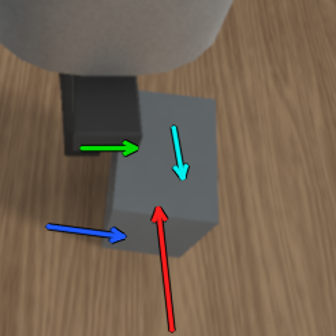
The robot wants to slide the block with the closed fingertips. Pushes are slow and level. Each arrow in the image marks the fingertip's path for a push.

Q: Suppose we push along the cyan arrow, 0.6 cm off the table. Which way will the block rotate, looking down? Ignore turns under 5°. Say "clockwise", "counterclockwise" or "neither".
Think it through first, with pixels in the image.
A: The push goes from (173, 127) to (182, 177).
In the image, it goes mostly down.
The center of mass is at (153, 179). Projected to the push's height, it's at (145, 196).
The push's line passes right of the center of mass.
Pushing down, right of the center of mass, turns it clockwise.
Answer: clockwise
